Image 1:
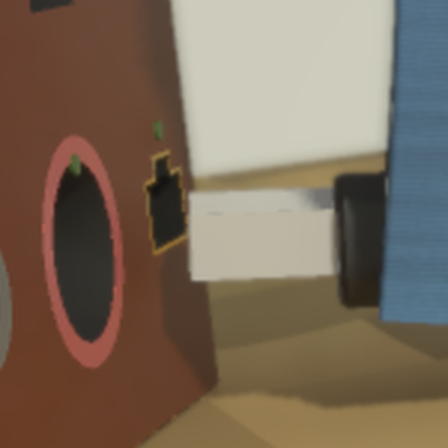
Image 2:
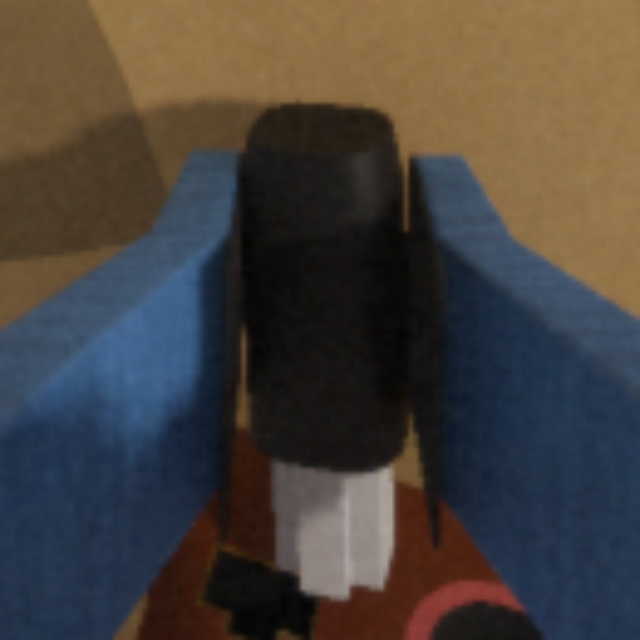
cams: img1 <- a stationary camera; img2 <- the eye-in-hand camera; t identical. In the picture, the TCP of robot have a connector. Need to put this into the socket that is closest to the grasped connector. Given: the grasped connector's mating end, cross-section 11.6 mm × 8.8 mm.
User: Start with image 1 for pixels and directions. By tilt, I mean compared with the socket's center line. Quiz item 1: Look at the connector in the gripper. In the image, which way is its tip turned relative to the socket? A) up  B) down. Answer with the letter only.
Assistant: A
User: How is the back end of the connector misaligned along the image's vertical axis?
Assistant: Tilted down
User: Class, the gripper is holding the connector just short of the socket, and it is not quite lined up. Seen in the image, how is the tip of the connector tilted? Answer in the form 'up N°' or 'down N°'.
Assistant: up 2°
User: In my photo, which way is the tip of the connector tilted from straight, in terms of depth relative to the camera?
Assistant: Toward the camera
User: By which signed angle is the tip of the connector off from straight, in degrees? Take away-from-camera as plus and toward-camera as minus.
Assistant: -16°
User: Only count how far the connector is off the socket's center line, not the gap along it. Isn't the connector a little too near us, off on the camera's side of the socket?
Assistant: Yes
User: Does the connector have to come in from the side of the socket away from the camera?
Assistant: No
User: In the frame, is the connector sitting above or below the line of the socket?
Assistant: Below
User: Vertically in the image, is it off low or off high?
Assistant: Low
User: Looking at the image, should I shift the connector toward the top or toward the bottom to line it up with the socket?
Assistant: Shift it toward the top of the image.
